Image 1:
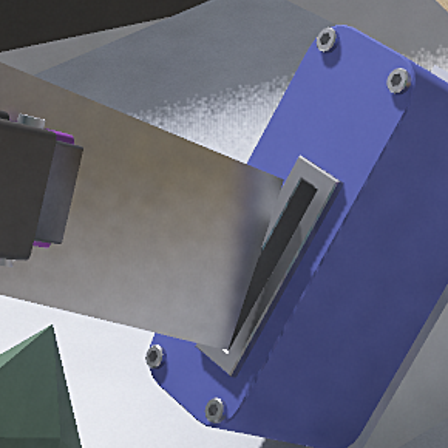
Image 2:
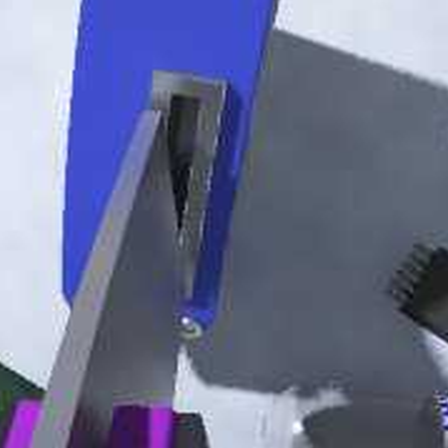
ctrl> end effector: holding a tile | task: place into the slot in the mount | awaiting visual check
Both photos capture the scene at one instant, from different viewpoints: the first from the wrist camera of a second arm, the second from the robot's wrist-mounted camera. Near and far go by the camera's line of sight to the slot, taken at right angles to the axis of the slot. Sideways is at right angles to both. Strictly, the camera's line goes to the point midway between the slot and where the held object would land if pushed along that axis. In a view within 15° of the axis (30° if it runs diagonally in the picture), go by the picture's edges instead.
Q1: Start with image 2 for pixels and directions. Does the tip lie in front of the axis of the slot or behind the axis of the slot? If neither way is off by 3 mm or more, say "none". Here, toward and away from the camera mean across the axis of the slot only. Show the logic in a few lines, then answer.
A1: Image 2: tip at (165, 205), slot at (172, 195)
Image 1: tip at (250, 263), slot at (263, 265)
Let g be the gap along the axis, d the offset away from image 2's camera, and s the offset to the right in image 2
s ≈ -0.7 mm
In image 2 it looks 2.5 mm out along the axis: 0.51 g + 0.86 d = 2.5
In image 1 it looks 0.5 mm across the axis (down is positive): 0.94 d + 0.35 s = 0.5
Solving: g = 3.6 mm, d = 0.8 mm
Answer: none
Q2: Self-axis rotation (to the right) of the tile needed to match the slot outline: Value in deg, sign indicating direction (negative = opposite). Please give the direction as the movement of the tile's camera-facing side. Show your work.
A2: Across its tip, its midline runs from (156, 206) to (175, 205)
Matched to the slot, that would run from (156, 204) to (175, 207)
So it's rolled about 14° to the left
Answer: 14
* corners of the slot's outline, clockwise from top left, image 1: (301, 178), (316, 189), (227, 351), (212, 339)
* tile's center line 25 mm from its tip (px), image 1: (176, 239)
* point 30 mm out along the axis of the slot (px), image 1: (174, 234)
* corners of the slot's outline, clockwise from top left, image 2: (171, 94), (201, 100), (175, 282), (148, 277)
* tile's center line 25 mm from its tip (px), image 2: (149, 278)
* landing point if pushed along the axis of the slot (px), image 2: (168, 197)
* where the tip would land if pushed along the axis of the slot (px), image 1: (260, 266)
